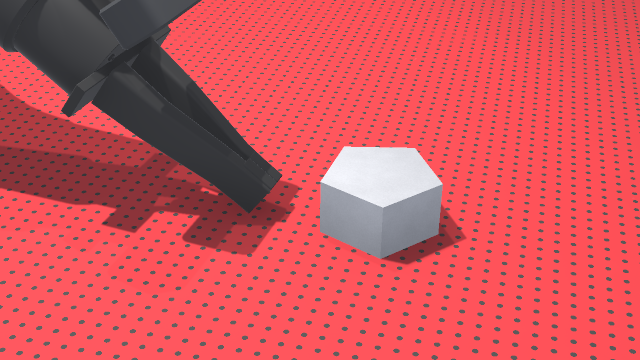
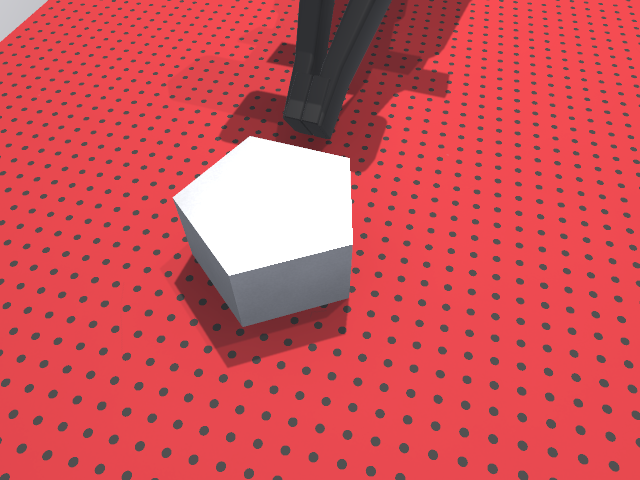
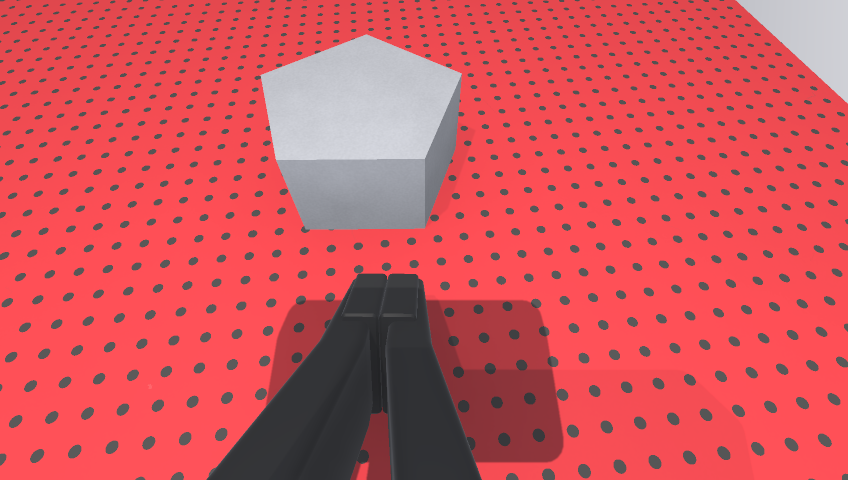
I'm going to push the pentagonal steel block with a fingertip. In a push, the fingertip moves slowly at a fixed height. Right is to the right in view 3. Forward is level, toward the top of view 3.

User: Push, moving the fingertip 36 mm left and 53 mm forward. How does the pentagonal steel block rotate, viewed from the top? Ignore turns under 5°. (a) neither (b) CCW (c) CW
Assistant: c
